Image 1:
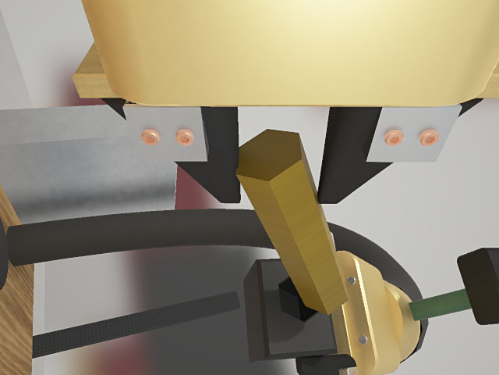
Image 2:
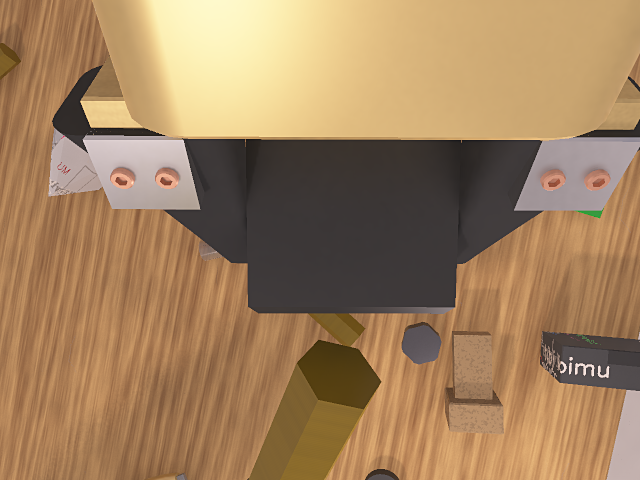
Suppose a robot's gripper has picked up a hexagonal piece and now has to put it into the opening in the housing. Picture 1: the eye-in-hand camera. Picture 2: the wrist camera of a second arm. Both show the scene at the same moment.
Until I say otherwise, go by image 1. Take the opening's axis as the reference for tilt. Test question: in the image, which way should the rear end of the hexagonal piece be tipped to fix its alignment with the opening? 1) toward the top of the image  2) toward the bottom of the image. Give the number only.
2
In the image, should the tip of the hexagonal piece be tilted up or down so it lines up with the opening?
up
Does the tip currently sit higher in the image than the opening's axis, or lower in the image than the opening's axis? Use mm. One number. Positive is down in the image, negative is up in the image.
1
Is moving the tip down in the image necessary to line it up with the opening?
No
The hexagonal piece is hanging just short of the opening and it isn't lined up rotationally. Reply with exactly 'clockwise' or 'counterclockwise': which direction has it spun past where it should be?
clockwise
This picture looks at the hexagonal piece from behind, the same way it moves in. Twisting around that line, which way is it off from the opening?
Clockwise.
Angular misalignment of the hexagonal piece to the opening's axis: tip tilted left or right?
Right
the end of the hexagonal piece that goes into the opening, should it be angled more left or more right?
left
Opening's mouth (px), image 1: (301, 295)
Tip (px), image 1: (325, 291)
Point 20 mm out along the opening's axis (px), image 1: (313, 287)
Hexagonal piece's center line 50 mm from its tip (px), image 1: (299, 230)
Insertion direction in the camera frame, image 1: [-0.15, 0.44, 0.89]
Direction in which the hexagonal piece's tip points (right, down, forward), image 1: [0.32, 0.64, 0.70]
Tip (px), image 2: (339, 372)
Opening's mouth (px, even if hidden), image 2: (333, 300)
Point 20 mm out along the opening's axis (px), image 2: (332, 376)
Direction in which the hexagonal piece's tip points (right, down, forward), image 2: [0.30, -0.80, -0.52]
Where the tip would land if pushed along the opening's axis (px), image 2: (340, 306)
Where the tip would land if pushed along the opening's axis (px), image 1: (314, 298)
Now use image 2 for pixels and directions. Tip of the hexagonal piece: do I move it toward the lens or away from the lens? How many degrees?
Away from the lens, 26°
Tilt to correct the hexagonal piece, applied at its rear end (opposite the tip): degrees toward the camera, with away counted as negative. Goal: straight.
26°
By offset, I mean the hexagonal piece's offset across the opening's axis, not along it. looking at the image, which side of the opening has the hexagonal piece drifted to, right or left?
right
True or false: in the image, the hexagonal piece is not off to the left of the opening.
True
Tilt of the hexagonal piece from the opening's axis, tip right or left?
Right
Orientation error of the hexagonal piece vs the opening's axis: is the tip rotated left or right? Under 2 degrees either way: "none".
Right
